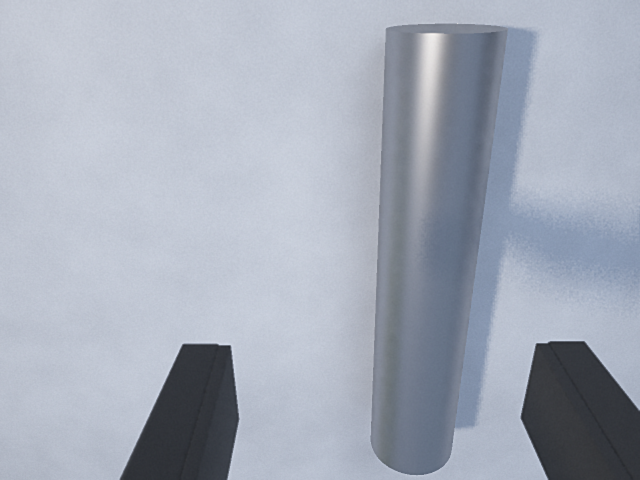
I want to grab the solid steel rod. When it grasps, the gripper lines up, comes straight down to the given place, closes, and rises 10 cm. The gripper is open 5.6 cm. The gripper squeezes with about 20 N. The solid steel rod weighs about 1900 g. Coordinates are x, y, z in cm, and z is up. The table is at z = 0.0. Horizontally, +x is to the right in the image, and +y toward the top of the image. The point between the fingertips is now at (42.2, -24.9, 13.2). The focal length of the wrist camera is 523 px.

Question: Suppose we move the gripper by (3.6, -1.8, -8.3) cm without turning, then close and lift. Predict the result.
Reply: The fingers miss it, and close on air.

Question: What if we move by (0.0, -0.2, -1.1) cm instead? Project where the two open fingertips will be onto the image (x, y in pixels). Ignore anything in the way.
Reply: (244, 355) and (507, 354)

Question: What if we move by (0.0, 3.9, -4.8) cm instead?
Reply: (254, 120) and (486, 117)

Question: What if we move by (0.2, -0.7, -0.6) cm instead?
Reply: (251, 391) and (520, 389)

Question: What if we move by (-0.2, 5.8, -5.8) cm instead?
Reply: (248, 35) and (480, 31)
